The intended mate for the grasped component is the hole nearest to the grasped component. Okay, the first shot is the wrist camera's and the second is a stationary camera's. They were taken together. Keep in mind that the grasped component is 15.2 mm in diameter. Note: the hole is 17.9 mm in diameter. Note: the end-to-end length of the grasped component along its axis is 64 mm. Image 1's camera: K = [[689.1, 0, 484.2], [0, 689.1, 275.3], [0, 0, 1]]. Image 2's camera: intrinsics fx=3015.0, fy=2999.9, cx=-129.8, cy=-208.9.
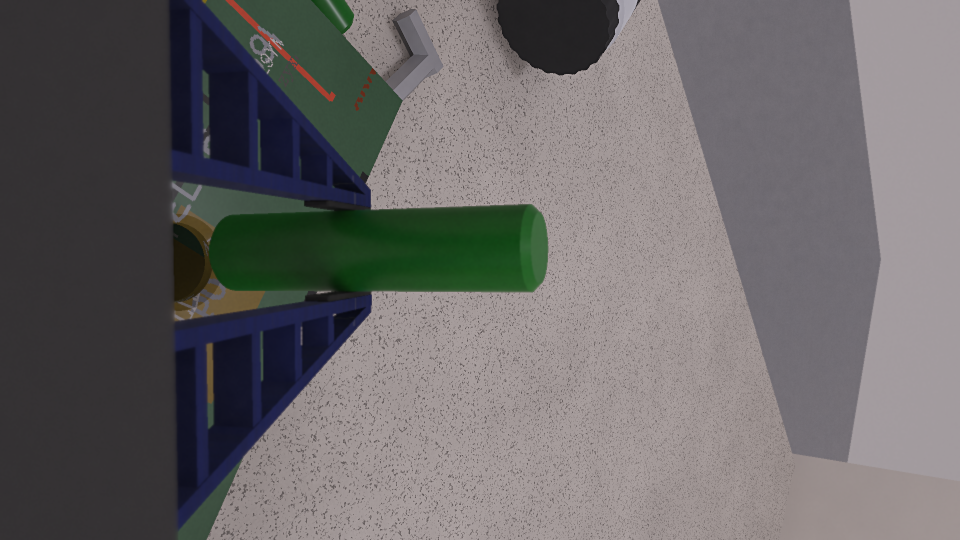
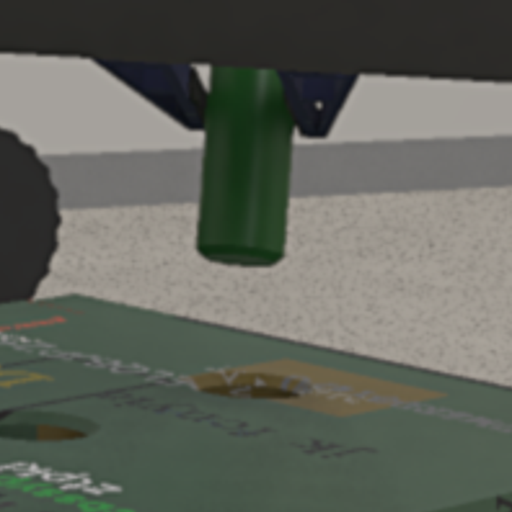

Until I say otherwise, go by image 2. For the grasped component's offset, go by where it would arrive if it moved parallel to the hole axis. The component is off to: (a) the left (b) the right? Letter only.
a

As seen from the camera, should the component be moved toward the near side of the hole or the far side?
far

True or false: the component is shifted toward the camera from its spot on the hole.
True

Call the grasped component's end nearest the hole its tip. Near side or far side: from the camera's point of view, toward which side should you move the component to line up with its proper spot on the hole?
Far side

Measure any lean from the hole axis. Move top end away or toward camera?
toward

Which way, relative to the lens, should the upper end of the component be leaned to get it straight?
Toward the lens

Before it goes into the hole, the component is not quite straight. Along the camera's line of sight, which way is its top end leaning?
Away from the camera

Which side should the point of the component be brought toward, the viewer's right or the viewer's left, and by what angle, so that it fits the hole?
The viewer's right, 3°

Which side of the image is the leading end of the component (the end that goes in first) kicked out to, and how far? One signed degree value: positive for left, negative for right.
3°
